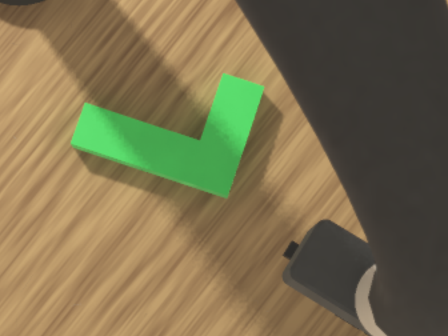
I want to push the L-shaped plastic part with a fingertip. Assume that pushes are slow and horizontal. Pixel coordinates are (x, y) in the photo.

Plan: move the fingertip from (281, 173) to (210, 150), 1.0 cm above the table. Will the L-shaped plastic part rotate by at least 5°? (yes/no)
no
